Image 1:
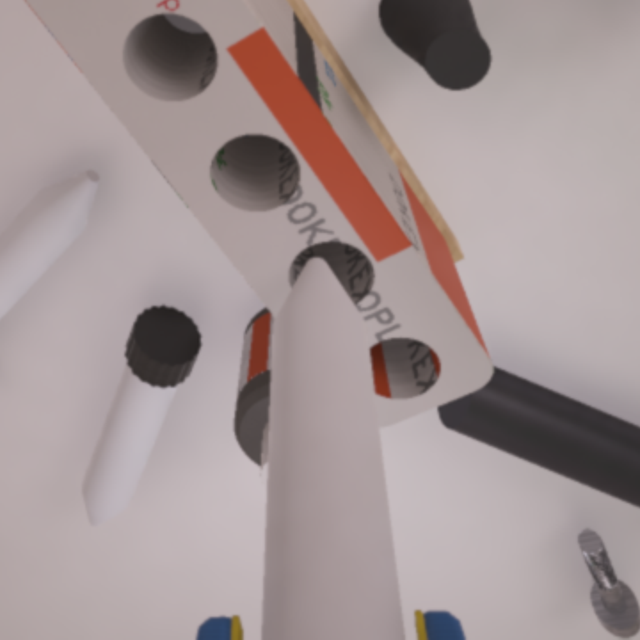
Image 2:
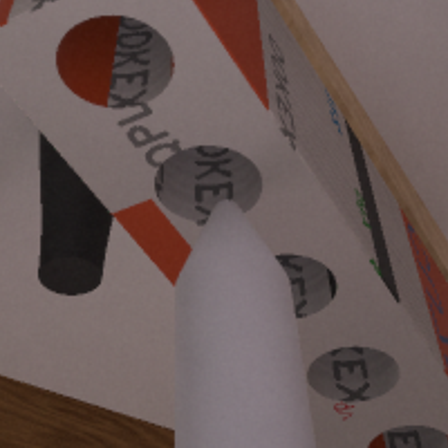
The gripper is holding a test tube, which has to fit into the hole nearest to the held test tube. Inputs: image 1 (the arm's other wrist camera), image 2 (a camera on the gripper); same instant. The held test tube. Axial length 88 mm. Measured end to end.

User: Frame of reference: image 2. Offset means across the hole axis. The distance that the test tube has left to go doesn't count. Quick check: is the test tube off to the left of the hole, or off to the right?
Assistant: It's off to the right.
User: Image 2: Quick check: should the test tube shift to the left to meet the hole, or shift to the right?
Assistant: It should shift to the left.
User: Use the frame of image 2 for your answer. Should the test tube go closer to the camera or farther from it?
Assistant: Closer
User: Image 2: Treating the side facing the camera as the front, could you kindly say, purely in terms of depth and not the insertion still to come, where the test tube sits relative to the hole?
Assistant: Behind it
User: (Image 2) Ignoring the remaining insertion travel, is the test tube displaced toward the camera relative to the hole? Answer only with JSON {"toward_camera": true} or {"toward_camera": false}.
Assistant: {"toward_camera": false}
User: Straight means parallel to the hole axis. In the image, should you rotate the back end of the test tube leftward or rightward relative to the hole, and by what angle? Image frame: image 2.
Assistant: Leftward, 2°
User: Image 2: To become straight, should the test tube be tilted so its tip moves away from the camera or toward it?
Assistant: It should be tilted so its tip moves toward the camera.
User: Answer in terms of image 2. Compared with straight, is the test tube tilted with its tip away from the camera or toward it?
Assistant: It's tilted with its tip away from the camera.
